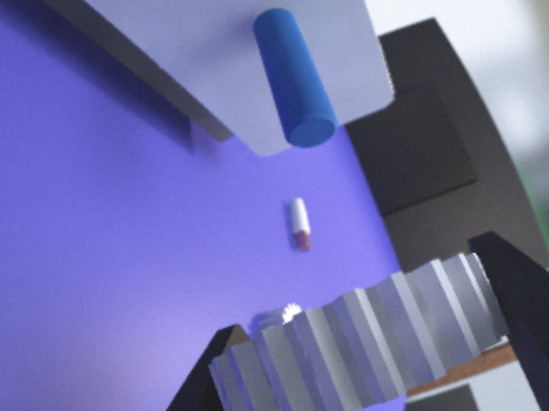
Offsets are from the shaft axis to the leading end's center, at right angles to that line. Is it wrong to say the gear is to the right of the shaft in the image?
Yes

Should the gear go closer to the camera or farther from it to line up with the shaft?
Farther

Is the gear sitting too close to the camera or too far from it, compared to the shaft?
Too close

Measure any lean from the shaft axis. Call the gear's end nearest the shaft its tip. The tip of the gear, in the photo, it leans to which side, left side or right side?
left

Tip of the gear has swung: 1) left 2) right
1
